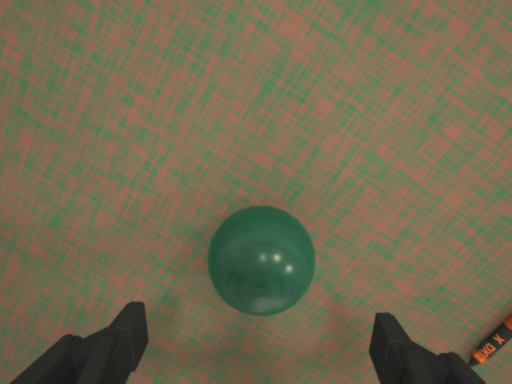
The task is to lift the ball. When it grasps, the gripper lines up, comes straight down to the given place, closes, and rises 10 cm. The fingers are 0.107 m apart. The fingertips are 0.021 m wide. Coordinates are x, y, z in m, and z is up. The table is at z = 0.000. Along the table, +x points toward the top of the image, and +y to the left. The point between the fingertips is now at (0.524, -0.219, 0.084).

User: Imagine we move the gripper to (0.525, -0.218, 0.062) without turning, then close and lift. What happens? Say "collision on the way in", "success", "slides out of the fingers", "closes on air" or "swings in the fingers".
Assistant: slides out of the fingers

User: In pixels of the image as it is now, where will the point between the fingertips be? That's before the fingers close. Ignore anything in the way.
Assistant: (256, 295)

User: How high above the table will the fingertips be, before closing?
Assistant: 0.062 m
